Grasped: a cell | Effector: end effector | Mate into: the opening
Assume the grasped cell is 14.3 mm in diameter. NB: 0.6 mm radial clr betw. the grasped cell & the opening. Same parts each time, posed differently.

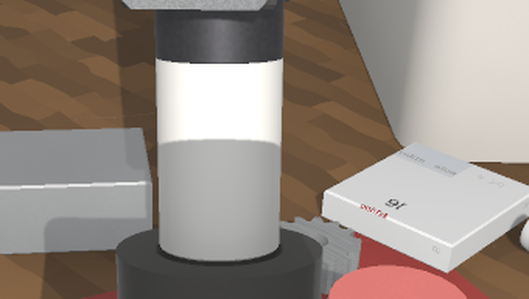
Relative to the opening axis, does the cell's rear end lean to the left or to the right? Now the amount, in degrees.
0°

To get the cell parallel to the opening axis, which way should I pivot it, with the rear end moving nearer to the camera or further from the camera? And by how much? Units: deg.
0°

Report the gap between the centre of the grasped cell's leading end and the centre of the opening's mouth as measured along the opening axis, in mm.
0 mm

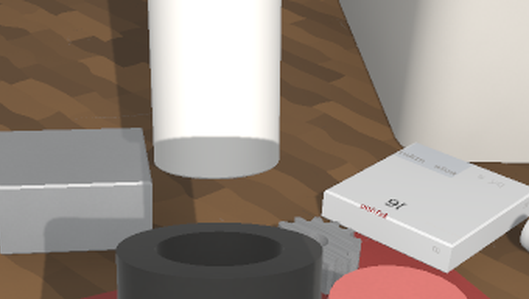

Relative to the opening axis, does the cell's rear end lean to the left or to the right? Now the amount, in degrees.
left, 1°

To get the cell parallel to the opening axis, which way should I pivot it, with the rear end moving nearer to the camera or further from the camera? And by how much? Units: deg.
further, 4°

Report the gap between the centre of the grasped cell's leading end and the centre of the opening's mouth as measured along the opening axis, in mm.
11 mm

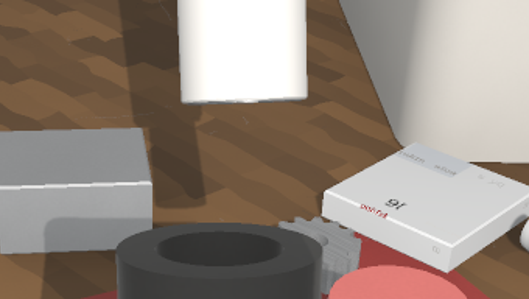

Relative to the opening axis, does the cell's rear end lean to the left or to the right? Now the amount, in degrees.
left, 2°

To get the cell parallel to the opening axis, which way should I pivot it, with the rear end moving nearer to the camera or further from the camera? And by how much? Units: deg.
nearer, 9°

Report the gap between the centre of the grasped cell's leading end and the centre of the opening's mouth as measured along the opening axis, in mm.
17 mm

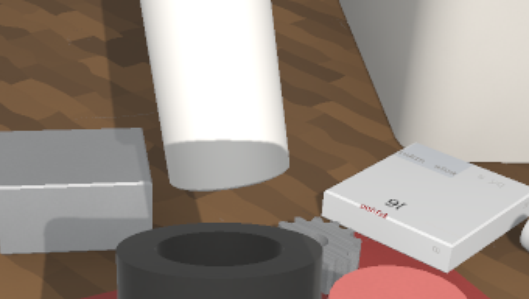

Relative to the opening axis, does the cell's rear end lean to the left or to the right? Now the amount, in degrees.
left, 8°

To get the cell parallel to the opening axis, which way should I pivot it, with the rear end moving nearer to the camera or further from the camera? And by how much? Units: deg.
further, 2°

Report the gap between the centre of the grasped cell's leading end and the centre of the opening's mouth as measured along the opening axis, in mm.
8 mm
